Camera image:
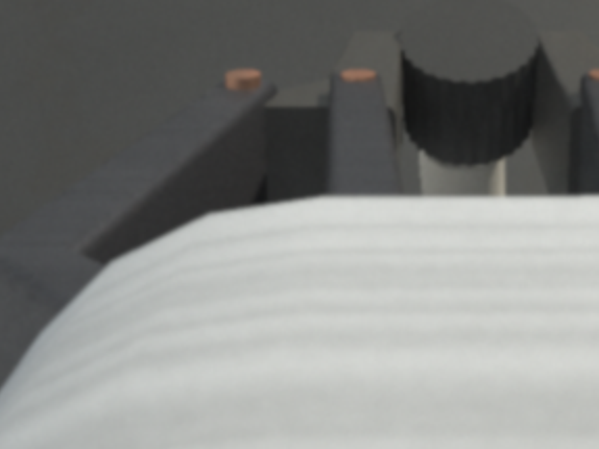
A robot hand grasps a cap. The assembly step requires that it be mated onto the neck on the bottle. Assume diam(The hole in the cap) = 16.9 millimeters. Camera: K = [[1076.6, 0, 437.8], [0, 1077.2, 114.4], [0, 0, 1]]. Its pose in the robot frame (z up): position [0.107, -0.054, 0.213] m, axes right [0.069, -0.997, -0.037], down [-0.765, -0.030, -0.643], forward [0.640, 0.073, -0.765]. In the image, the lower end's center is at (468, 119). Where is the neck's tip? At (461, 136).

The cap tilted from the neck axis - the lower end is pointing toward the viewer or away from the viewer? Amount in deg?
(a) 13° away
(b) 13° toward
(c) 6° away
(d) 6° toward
d

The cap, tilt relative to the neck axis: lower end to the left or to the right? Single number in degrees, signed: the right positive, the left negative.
-1

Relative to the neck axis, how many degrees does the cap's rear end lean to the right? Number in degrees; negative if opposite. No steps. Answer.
+1

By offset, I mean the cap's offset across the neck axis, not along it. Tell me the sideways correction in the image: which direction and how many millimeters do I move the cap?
Left, 1.3 mm
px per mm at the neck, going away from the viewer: 4.4

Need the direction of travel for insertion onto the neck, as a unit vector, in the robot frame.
[0.00, 0.00, -1.00]

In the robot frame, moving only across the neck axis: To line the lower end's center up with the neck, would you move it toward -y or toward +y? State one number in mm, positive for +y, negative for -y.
+1.4
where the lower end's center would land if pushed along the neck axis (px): (468, 136)
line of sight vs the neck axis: 39°
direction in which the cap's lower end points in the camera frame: [0.02, 0.73, 0.69]

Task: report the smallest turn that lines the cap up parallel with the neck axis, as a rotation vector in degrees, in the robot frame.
[-1, -7, 0]
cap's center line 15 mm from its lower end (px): (468, 54)
